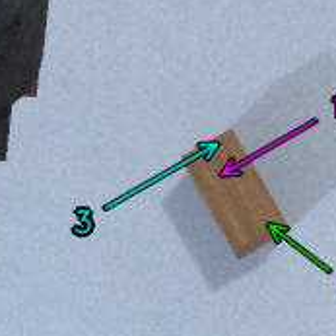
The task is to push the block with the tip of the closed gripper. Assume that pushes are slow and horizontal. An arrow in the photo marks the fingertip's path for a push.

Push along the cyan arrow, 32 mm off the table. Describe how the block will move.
It slides, and turns clockwise by about 30° (seen from above).
